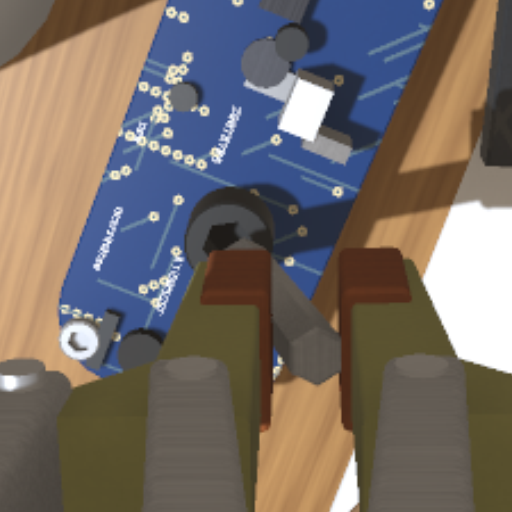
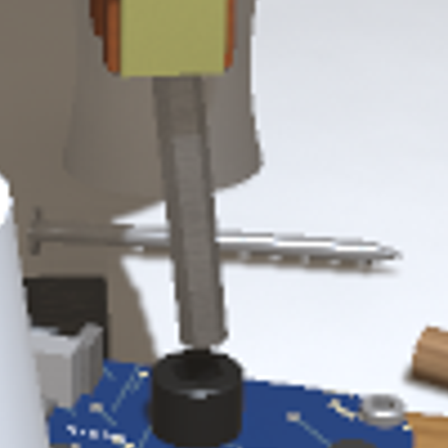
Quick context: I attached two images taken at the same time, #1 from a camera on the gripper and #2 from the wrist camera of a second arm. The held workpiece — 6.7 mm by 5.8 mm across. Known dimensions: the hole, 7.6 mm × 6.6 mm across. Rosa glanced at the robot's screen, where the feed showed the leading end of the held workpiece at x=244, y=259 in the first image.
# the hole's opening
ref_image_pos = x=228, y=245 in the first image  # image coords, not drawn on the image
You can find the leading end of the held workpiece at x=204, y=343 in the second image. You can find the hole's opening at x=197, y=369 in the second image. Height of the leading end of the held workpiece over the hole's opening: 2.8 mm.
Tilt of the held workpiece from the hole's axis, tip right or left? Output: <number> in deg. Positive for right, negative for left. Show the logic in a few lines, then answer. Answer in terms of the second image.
Tip at x=204, y=343
30 mm back along its center line: x=182, y=132
If it were straight, that would be at x=208, y=141
The difference has a component of 26.8 px left
At about 7.65 px/mm, that's 26.8 / 7.65 = 3.5 mm
Its rear end leans asin(3.5 / 30) = 7° that way, so its tip points right
=> 7
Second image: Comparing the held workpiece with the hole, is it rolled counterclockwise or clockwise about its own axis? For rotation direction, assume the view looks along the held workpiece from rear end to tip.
Counterclockwise
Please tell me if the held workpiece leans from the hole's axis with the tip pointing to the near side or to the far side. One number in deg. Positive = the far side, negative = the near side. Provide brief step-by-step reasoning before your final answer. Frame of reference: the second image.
If it were straight, the held workpiece would be seen about 62° from end-on
It's seen about 72° from end-on
Its rear end leans 72 - 62 = 10° to the far side, so its tip points to the near side
=> -10
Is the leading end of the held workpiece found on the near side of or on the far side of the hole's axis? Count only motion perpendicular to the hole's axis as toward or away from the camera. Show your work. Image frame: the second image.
The second image: tip at x=204, y=343, hole at x=197, y=369
The first image: tip at x=244, y=259, hole at x=228, y=245
Let g be the gap along the axis, d the offset away from the second image's camera, and s the offset to the right in the second image
s ≈ 0.9 mm
In the second image it looks 3.7 mm out along the axis: 0.87 g + 0.49 d = 3.7
In the first image it looks 2.6 mm across the axis (right is positive): 1.0 d + 0.02 s = 2.6
Solving: g = 2.8 mm, d = 2.6 mm
=> Far side
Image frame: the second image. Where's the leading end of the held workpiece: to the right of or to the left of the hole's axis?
Right
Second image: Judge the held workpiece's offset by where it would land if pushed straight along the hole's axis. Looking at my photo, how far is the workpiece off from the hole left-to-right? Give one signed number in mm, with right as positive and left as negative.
+0.9 mm
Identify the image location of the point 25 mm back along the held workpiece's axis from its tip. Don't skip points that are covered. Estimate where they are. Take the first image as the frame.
x=272, y=297
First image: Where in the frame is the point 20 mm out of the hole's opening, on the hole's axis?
x=221, y=287
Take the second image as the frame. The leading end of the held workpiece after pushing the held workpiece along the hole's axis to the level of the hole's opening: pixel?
x=204, y=361
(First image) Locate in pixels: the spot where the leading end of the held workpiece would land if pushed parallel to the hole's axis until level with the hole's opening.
x=244, y=254
